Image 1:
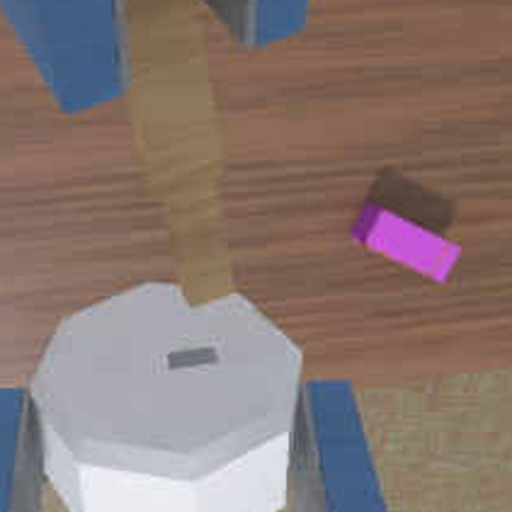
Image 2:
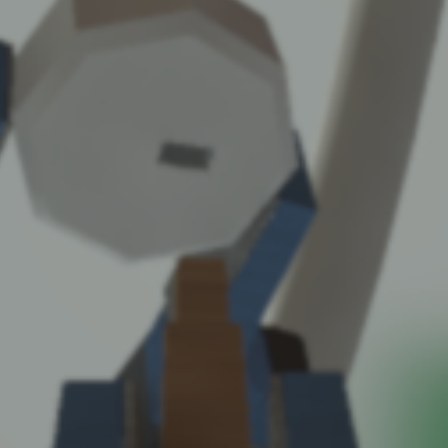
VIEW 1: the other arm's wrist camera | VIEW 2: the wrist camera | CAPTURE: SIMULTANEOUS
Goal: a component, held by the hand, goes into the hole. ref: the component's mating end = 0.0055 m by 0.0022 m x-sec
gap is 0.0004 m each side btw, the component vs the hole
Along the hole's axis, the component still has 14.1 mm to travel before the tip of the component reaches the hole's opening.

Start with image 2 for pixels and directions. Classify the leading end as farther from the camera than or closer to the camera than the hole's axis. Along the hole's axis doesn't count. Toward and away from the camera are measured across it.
Farther
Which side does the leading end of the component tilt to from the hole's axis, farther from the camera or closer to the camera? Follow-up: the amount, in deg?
Farther, 7.9 degrees
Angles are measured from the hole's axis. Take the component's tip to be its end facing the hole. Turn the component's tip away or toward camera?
toward
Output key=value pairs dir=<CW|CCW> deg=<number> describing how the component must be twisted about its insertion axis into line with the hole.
dir=CW deg=9.8
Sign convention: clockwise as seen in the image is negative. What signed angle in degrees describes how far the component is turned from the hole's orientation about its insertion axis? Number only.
9.8
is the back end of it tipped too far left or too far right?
left
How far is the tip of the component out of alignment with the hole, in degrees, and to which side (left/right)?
5.1 degrees, right
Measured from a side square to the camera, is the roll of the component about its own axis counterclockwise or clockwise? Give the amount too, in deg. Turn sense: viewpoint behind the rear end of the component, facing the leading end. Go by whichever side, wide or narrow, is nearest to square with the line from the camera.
Clockwise, 5.3 degrees
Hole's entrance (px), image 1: (192, 356)
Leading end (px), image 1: (209, 296)
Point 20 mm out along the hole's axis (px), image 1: (189, 227)
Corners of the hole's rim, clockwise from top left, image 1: (165, 351), (214, 344), (219, 360), (169, 368)
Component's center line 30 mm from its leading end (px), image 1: (158, 47)
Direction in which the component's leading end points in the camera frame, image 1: [0.18, 0.83, 0.53]
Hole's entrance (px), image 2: (186, 156)
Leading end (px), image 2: (200, 265)
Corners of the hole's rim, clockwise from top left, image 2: (163, 141), (215, 149), (208, 171), (157, 163)
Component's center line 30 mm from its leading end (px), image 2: (204, 424)
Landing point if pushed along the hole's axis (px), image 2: (185, 197)
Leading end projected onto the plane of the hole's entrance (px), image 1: (210, 385)
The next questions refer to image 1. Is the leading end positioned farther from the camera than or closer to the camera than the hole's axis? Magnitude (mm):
Closer, 5.1 mm
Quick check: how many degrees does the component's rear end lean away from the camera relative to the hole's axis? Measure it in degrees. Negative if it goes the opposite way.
3.4
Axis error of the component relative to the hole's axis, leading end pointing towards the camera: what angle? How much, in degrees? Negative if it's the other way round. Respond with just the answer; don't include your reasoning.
3.4
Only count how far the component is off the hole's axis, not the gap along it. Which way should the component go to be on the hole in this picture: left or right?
left
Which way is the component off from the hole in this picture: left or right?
right
